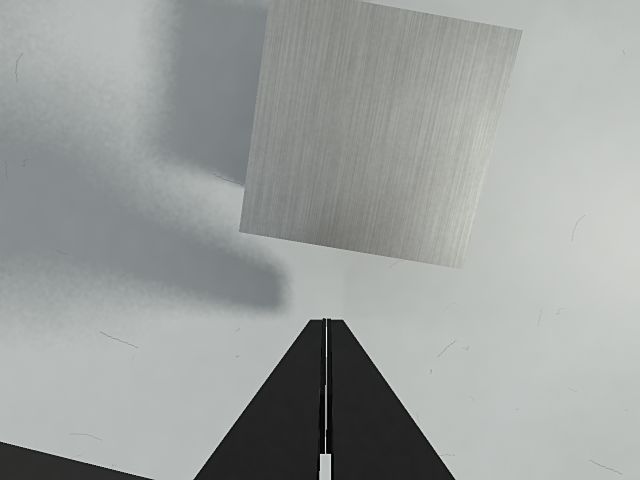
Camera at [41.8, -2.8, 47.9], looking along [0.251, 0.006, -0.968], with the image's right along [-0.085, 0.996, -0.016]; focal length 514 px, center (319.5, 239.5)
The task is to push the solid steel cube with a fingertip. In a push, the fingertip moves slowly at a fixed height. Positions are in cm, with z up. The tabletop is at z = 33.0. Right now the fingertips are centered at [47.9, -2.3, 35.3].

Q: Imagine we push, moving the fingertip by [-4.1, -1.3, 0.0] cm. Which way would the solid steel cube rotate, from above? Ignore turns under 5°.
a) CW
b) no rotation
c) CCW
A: a
